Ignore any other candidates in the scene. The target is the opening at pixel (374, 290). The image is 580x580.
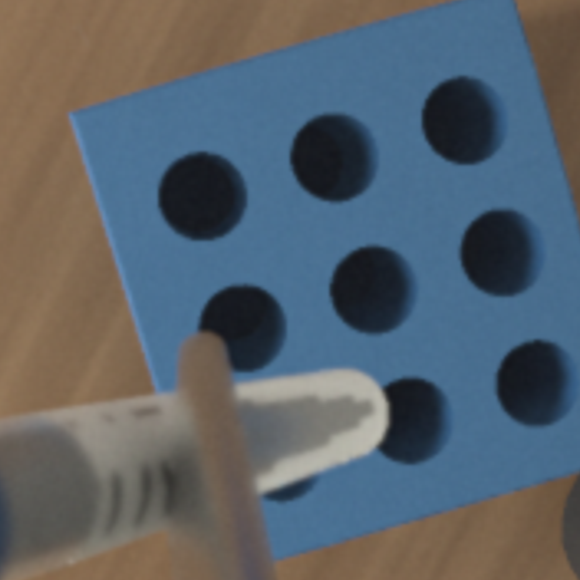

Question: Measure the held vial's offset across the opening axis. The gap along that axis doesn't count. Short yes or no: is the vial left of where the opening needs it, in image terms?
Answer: Yes
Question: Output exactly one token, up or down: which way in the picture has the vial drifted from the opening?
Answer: down
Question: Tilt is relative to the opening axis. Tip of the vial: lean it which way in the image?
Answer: Left
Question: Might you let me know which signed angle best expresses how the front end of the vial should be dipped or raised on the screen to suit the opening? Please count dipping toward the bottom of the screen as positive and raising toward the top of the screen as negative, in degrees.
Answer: -3°
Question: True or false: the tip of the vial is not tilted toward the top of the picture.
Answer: True
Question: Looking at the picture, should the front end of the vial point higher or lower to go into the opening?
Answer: higher
